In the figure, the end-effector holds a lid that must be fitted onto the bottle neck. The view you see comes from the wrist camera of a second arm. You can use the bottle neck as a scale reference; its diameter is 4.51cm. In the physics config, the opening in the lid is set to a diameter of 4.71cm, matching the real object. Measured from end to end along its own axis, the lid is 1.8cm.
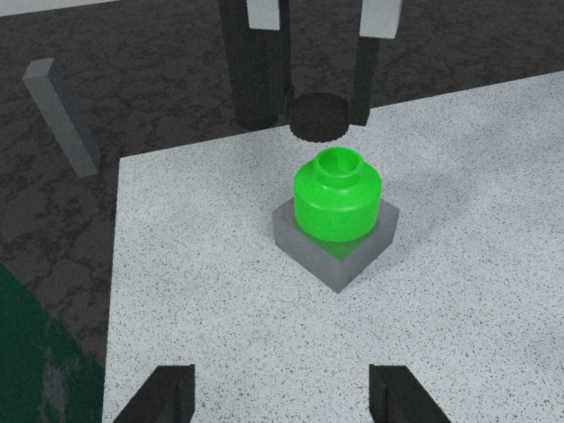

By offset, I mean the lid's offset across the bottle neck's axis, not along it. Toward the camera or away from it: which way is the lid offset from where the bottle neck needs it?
Away
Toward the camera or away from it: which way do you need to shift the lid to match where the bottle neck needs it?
Toward
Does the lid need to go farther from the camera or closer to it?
Closer to the camera, by 5 mm.
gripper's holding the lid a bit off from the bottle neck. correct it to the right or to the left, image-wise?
to the right
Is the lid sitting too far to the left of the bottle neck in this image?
Yes
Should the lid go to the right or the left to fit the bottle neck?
It should go to the right.
